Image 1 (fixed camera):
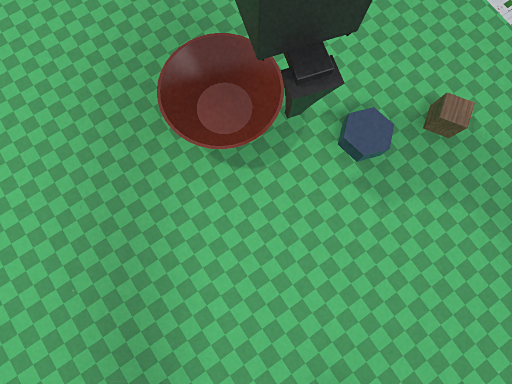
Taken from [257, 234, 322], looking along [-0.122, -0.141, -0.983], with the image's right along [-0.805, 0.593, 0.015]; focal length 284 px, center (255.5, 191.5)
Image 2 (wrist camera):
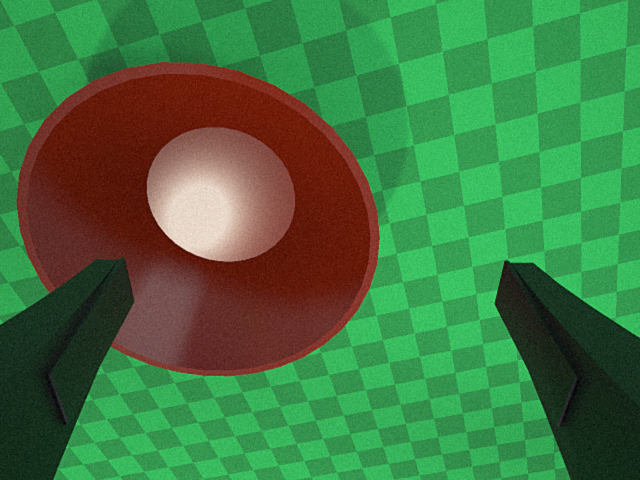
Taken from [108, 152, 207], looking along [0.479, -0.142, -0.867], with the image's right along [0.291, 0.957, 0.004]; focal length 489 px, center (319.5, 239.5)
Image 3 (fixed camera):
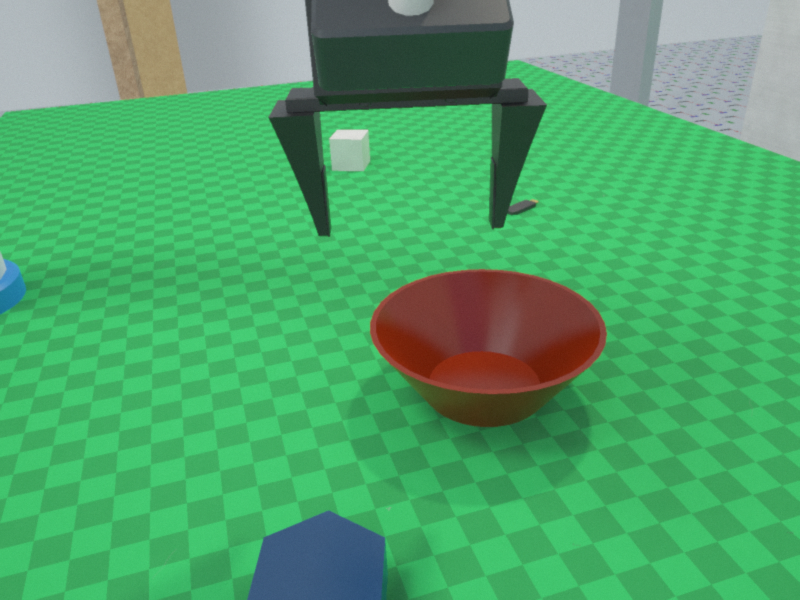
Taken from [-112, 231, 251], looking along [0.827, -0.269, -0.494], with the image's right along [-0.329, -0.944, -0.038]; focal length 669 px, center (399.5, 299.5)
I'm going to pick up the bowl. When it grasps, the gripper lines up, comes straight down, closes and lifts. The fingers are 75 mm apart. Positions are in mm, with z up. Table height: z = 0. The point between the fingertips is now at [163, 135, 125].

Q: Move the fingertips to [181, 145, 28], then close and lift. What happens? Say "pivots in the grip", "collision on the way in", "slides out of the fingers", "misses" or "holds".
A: pivots in the grip
